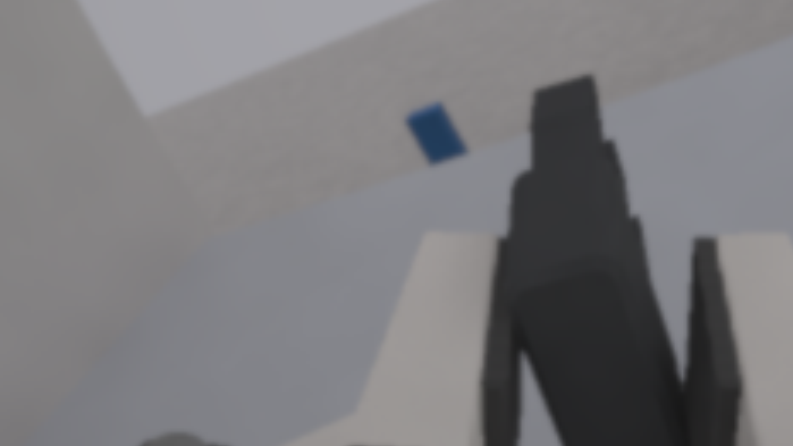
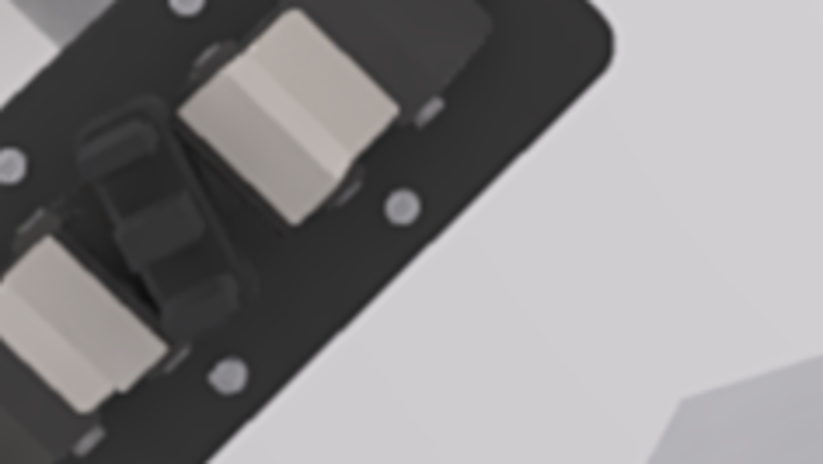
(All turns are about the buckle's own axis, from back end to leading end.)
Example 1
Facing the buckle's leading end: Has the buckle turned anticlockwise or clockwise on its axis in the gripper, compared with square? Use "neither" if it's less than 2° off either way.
Clockwise
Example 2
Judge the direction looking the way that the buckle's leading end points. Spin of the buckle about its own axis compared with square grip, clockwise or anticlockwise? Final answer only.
Anticlockwise
